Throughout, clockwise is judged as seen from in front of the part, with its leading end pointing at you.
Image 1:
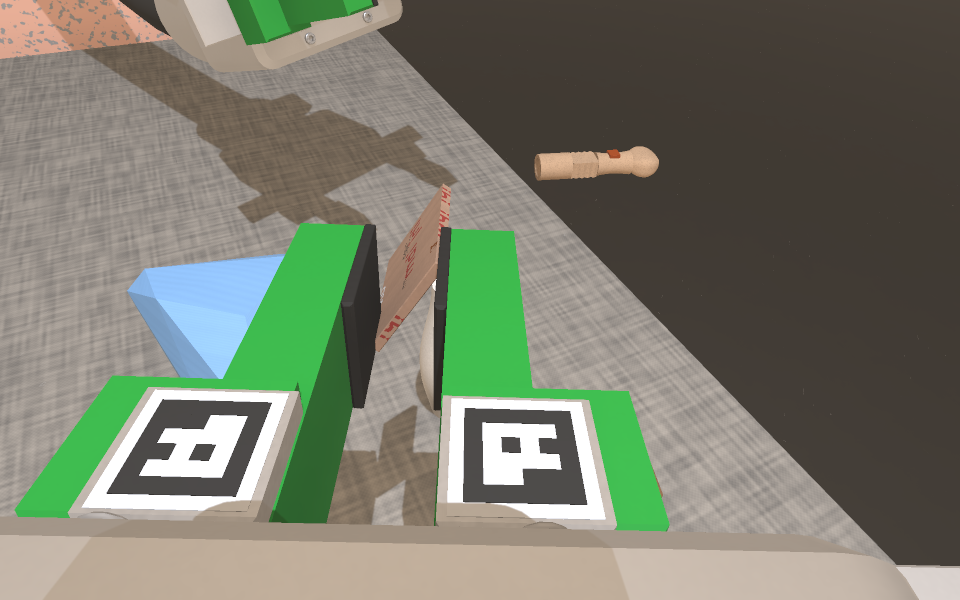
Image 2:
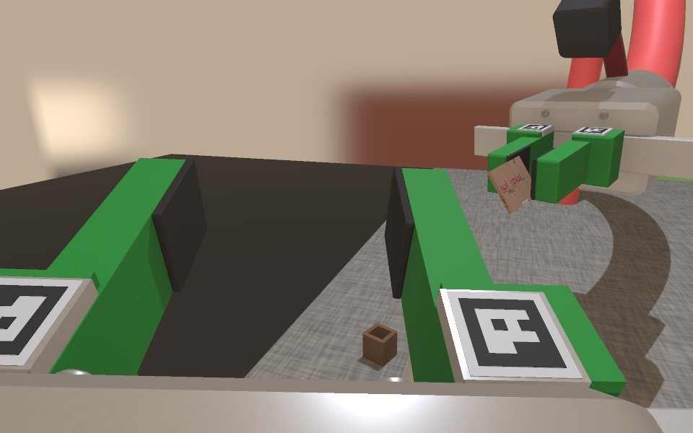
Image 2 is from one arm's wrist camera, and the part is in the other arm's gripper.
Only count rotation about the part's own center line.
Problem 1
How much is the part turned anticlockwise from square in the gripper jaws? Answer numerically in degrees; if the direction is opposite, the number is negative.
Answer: +31.8
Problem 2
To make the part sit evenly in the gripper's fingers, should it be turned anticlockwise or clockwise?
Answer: Clockwise
